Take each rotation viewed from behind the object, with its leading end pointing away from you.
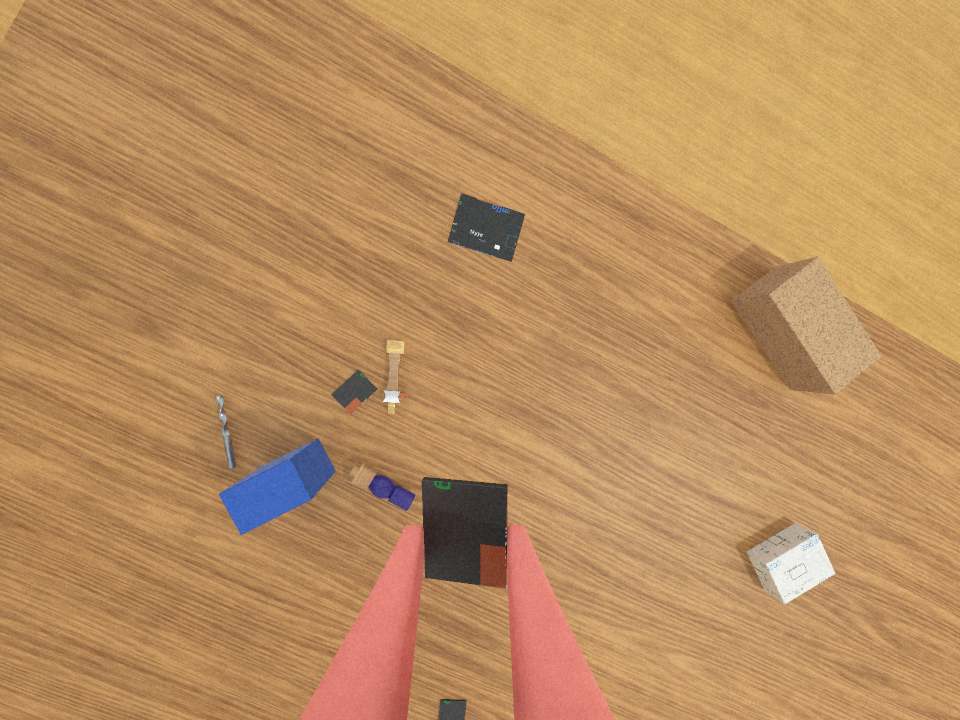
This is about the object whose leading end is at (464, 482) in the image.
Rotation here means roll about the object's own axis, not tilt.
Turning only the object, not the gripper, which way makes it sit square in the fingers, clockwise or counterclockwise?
Clockwise

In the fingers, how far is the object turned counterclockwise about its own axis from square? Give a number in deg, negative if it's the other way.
10
